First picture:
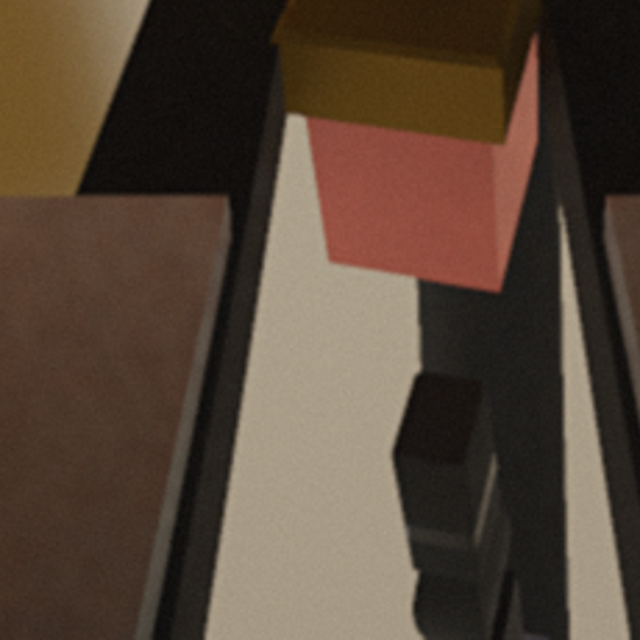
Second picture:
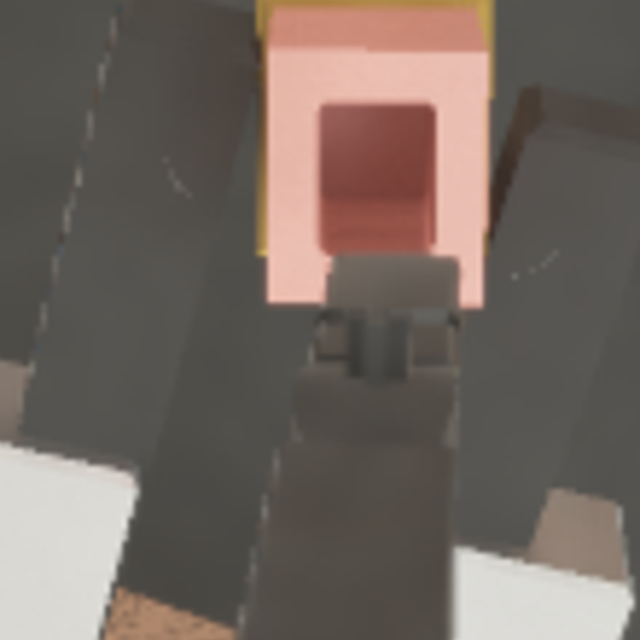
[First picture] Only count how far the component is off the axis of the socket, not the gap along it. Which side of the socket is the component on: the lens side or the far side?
the lens side
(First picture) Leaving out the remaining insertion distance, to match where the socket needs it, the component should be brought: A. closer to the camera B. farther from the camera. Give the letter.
B
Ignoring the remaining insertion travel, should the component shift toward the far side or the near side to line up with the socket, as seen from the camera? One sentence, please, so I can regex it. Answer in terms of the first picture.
It should shift toward the far side.
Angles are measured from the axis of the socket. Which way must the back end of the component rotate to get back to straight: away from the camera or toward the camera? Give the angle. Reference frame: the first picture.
Away from the camera, 3°
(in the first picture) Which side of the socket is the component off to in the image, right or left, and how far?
Left, 2 mm
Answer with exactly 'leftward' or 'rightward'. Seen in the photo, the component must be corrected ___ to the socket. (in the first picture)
rightward
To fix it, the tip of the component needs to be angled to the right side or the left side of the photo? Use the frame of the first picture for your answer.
It needs to be angled to the right side.
